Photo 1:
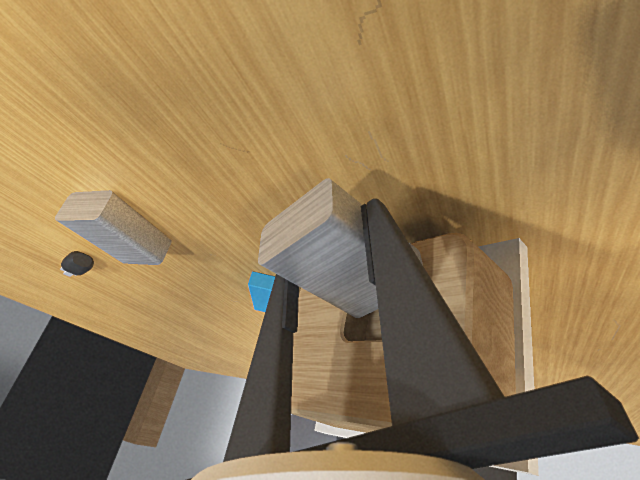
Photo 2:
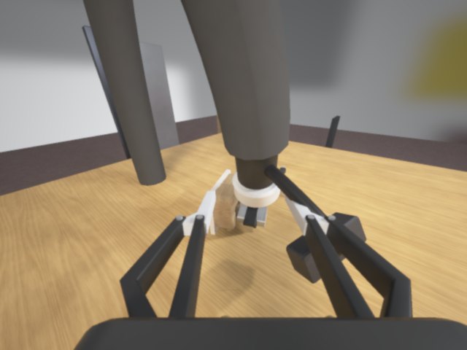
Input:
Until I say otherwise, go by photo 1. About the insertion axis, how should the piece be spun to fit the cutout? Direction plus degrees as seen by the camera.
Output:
CW 18°
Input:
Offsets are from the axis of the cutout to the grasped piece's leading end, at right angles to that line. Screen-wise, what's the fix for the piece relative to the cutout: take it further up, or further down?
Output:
Take it further down on the screen.
